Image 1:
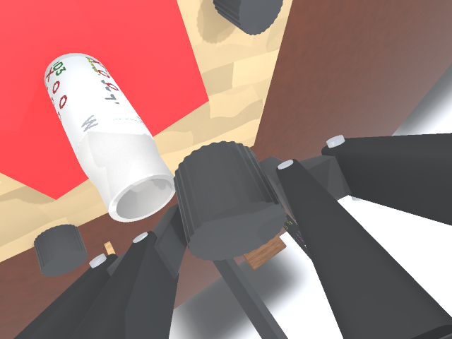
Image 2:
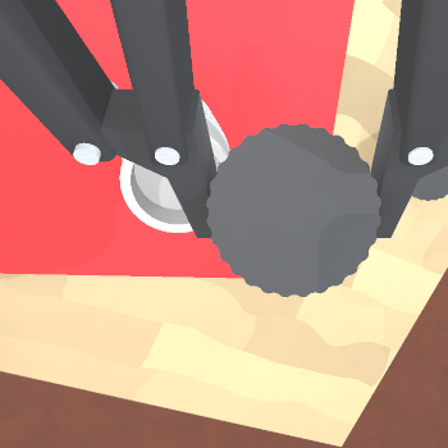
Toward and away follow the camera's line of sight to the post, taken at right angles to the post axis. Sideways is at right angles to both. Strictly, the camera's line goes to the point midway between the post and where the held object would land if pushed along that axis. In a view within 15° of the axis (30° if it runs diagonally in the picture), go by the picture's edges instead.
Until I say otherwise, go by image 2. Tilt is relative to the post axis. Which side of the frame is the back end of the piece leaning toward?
Left

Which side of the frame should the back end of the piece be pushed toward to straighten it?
Right

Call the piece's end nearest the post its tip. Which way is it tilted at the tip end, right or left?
right

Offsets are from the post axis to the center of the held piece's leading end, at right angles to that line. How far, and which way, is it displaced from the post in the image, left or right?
27 mm right

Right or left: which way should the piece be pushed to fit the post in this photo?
It should be pushed to the left.

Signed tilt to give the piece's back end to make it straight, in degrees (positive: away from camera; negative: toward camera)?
+17°

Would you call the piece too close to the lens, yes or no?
No
